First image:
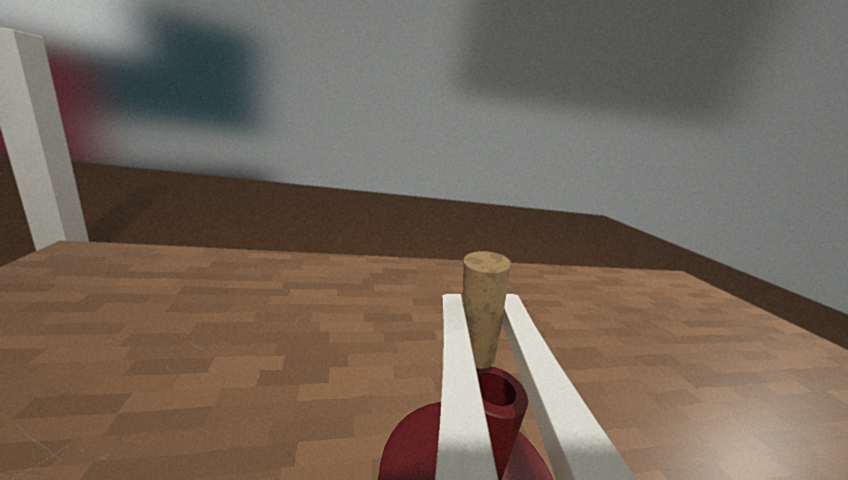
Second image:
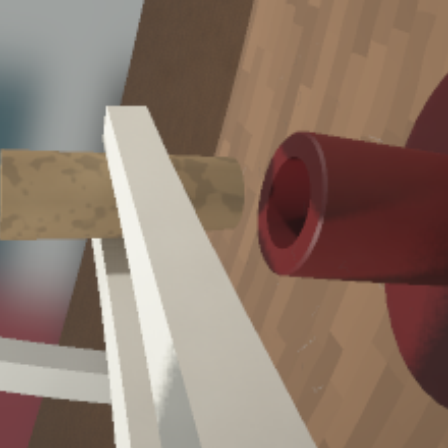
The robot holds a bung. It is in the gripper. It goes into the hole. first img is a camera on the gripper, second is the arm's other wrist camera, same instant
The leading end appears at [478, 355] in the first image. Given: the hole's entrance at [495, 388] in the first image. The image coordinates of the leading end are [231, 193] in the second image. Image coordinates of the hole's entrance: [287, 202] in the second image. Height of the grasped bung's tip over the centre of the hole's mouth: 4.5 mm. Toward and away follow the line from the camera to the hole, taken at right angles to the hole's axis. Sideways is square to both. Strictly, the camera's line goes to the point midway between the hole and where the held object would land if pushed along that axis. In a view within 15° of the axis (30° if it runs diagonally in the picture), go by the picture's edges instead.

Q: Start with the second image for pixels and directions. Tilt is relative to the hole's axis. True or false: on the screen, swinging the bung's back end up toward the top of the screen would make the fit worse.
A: False
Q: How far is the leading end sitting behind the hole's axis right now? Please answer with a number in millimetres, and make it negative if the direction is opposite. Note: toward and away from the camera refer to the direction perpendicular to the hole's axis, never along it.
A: 9
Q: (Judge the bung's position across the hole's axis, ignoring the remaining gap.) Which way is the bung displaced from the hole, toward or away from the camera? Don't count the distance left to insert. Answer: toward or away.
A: away
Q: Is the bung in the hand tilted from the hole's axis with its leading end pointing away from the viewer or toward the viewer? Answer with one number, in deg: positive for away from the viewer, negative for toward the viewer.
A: -2
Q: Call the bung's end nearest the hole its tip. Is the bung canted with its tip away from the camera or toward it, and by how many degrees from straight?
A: Tip toward the camera, 2°
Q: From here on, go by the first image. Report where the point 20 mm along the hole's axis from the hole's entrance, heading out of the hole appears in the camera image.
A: [512, 330]
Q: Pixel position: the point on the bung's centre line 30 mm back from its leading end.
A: [486, 268]
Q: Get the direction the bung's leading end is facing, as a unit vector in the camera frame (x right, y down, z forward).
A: [0.00, 0.92, 0.40]
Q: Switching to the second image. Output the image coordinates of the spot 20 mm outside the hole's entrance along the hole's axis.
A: [143, 182]
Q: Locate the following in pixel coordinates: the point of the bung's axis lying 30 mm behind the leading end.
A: [17, 194]
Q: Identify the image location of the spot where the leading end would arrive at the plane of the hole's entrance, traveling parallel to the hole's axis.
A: [260, 197]
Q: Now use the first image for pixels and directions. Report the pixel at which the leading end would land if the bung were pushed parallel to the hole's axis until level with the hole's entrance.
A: [475, 367]
